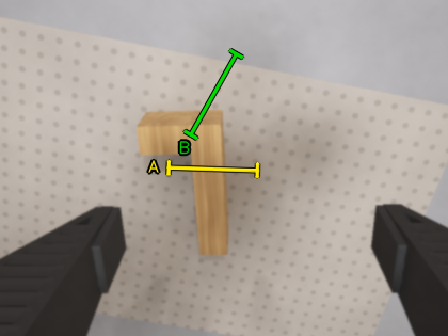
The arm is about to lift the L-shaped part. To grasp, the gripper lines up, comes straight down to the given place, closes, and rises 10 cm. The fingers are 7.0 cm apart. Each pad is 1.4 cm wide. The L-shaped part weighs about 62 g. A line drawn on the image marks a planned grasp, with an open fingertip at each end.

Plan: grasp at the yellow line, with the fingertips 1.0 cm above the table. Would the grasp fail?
No.
